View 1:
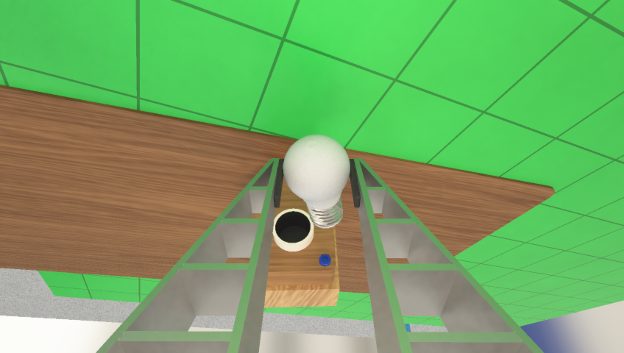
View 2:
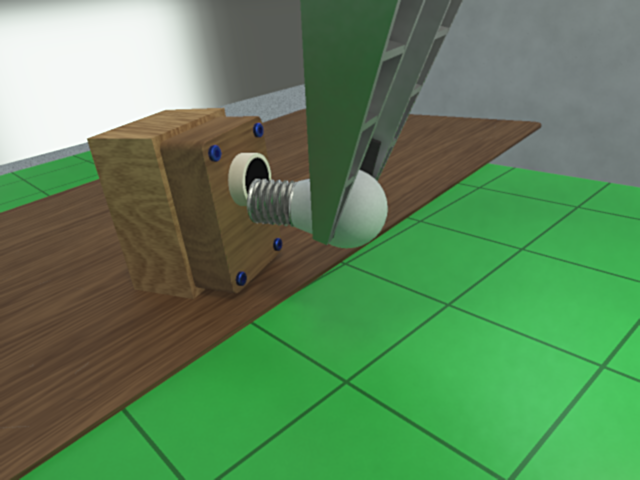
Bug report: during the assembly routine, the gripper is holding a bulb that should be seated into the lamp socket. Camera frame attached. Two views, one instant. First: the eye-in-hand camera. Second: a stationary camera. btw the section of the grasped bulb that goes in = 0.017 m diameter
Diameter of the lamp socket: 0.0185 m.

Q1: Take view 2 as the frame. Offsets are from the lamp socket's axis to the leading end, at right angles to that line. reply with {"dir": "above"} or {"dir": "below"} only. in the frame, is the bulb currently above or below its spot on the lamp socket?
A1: {"dir": "below"}

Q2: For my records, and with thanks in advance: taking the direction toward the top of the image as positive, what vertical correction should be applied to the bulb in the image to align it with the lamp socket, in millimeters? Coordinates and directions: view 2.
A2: +8.0 mm

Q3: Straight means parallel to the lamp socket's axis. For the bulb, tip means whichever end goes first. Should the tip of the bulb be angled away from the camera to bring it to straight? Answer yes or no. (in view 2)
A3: yes

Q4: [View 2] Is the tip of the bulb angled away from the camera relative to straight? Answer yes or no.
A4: no

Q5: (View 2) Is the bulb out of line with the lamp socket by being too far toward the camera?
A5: Yes

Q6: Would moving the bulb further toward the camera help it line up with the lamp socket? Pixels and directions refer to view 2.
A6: No
